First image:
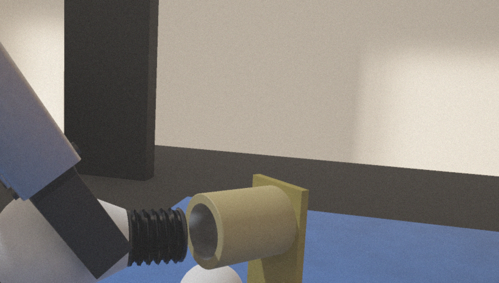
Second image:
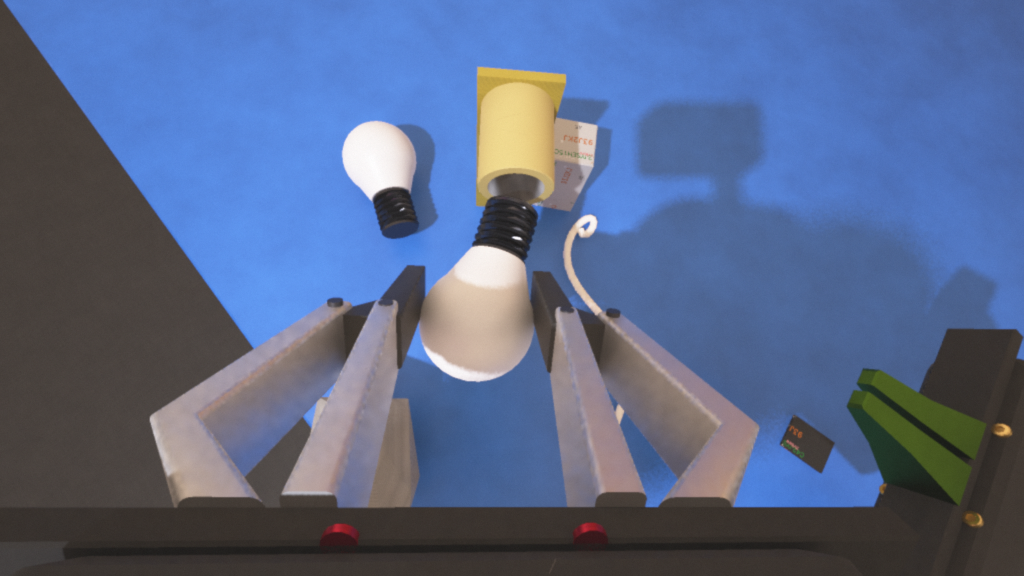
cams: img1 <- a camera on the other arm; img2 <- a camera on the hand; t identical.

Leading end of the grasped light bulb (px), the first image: [181, 234]
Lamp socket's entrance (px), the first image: [202, 231]
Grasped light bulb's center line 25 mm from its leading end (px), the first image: [127, 238]
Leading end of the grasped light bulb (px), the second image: [512, 209]
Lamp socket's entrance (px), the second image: [515, 188]
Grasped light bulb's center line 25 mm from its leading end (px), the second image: [497, 257]
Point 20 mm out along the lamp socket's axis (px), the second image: [515, 227]
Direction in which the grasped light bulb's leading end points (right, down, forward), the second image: [0.27, -0.92, 0.28]
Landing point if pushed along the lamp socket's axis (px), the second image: [513, 188]
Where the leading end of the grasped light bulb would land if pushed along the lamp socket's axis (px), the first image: [201, 231]
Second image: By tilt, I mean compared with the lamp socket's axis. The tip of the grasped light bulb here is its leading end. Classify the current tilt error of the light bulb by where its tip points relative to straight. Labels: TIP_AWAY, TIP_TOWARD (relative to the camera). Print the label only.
TIP_AWAY
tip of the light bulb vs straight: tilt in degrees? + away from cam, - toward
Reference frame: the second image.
+1.9°
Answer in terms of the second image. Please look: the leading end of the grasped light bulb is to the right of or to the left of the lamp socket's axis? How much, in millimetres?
1.3 mm left
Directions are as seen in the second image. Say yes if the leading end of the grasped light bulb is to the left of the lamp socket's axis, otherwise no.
Yes
